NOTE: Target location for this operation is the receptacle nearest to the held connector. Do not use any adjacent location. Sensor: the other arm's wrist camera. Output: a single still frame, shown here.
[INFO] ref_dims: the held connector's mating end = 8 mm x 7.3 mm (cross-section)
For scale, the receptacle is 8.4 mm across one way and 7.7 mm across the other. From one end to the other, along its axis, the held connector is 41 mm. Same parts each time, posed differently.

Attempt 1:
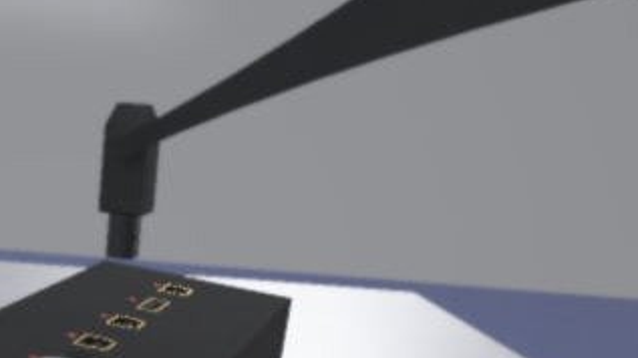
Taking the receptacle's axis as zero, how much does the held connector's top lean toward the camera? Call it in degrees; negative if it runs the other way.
-4
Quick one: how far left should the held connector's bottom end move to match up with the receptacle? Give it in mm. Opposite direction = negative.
-3.3
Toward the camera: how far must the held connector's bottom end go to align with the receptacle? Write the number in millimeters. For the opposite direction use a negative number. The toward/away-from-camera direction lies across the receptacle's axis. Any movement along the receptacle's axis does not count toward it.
1.5
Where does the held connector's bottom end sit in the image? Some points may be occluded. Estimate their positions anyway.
(122, 256)
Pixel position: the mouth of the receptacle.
(126, 322)
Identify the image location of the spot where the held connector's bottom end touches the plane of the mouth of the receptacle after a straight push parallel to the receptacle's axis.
(114, 319)
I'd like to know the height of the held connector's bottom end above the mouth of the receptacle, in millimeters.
17.6 mm

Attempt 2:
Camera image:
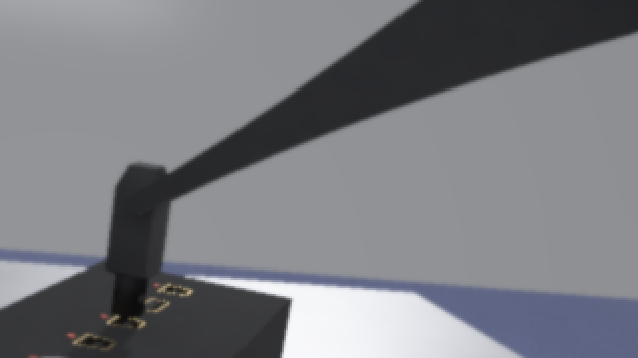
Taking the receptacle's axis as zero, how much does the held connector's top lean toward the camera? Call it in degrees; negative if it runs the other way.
0
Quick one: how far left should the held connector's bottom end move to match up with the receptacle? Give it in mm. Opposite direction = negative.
0.0
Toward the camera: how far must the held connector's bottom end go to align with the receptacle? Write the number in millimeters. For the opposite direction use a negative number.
0.0
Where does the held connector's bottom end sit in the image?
(127, 314)
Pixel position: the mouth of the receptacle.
(126, 322)
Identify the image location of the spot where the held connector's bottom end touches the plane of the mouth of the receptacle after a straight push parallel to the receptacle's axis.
(126, 322)
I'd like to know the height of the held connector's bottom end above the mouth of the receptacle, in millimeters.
2.4 mm

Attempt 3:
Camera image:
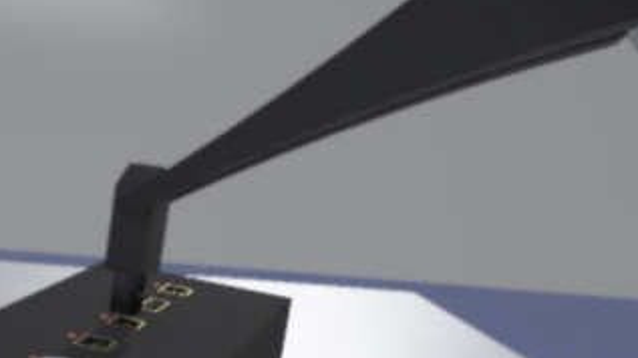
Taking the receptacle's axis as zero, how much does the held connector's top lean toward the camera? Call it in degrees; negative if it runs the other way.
-3
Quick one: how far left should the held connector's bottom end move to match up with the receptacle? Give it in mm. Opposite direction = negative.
-0.6
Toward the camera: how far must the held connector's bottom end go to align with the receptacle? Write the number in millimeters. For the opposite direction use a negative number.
4.1
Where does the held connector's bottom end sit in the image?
(125, 312)
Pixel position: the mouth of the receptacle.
(126, 322)
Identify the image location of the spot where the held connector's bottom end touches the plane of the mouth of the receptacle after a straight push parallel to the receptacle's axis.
(125, 318)
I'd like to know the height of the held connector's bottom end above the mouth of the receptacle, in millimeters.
1.7 mm

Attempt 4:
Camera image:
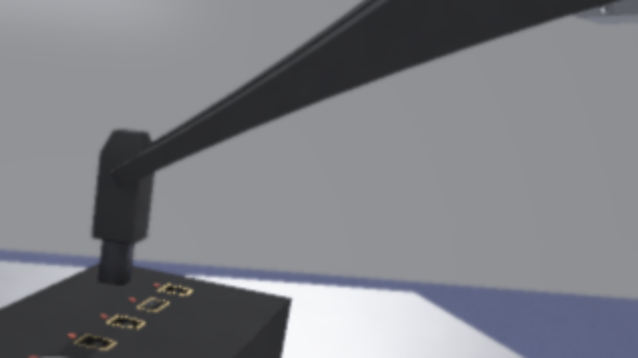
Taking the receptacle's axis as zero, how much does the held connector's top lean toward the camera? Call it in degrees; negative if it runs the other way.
-1
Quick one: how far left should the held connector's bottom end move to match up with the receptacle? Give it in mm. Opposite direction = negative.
-4.6
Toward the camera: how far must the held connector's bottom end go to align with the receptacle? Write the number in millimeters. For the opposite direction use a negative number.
1.3
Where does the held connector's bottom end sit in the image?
(114, 281)
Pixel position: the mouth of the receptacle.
(126, 322)
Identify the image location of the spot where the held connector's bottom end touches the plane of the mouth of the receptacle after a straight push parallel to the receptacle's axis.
(110, 318)
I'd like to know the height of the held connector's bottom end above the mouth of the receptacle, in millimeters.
10.5 mm

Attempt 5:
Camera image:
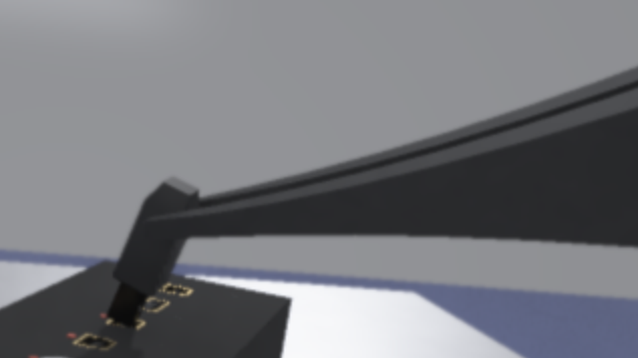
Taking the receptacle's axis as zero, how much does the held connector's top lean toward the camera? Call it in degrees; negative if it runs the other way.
9
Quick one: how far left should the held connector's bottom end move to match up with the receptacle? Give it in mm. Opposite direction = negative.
-1.3
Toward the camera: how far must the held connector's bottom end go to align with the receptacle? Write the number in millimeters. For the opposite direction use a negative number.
-1.8
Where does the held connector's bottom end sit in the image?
(122, 318)
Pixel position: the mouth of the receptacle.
(126, 322)
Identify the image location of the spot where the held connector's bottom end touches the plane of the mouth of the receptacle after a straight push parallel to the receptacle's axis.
(121, 323)
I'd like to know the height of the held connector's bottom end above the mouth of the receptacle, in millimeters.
1.3 mm

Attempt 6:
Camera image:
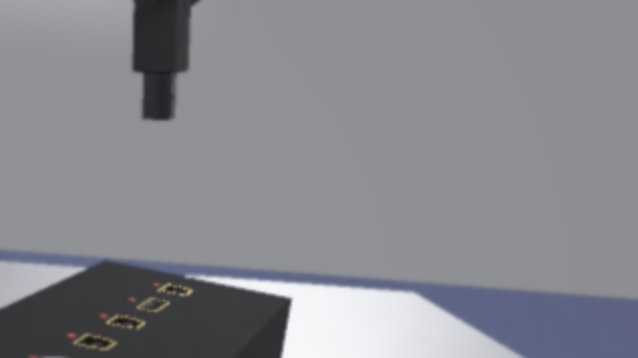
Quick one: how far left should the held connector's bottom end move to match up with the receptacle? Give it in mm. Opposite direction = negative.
1.5
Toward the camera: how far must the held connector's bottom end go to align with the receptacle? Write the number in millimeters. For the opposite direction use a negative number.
5.7
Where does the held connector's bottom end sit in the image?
(159, 119)
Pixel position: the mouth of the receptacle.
(126, 322)
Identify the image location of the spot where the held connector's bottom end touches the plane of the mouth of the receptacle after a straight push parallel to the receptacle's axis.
(133, 317)
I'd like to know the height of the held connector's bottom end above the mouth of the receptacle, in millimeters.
54.6 mm
